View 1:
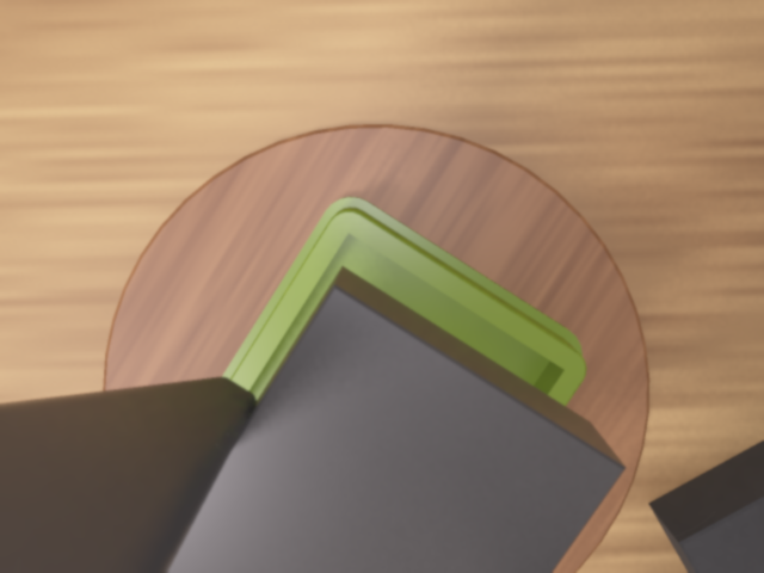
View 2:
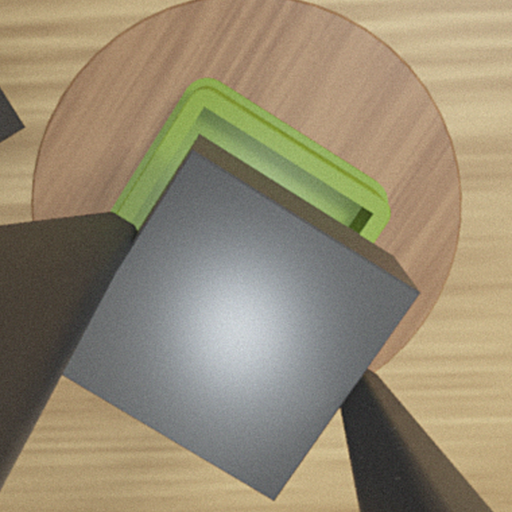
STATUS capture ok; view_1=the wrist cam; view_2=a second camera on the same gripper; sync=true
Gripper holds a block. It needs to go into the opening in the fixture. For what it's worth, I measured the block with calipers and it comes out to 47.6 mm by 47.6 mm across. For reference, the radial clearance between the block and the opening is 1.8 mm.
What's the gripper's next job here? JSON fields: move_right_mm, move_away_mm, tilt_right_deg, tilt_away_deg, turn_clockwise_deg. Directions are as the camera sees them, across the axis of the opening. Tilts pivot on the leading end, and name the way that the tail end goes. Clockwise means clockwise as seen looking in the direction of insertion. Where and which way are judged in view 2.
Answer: {"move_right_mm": -0.1, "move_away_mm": 0.0, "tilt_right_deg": 0, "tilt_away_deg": 0, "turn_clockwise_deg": 0}
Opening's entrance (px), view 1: (388, 407)
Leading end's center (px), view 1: (388, 463)
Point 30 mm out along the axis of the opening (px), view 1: (388, 455)
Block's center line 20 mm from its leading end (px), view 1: (388, 510)
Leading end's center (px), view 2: (235, 288)
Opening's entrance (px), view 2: (235, 243)
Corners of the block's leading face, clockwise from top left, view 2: (199, 133), (393, 255), (269, 435), (80, 321)
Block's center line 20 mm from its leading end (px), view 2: (234, 326)
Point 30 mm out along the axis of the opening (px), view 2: (234, 282)
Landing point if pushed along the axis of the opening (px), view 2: (236, 243)
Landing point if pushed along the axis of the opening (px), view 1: (387, 407)
